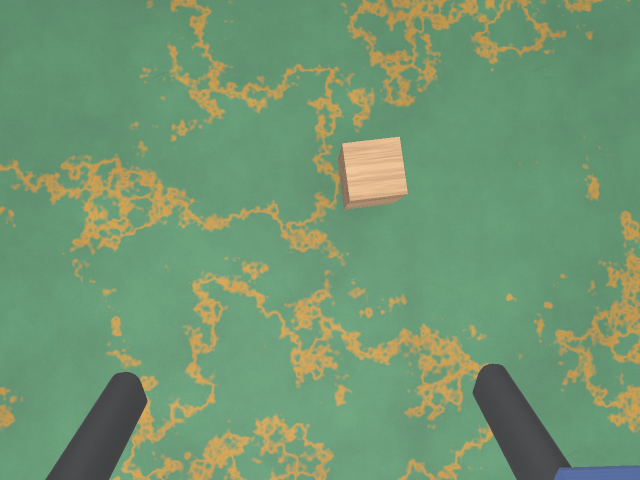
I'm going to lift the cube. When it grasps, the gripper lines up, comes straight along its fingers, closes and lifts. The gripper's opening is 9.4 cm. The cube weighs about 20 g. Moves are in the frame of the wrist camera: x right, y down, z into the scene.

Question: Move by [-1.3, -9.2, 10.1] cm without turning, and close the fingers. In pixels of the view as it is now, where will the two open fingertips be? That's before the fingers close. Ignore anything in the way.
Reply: [214, 155] and [372, 154]

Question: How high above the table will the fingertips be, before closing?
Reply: 1.6 cm

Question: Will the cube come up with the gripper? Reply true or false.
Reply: false

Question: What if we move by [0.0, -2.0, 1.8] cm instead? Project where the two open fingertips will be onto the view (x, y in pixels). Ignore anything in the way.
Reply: [174, 303] and [449, 298]

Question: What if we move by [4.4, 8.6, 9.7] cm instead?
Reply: [310, 460] and [469, 455]
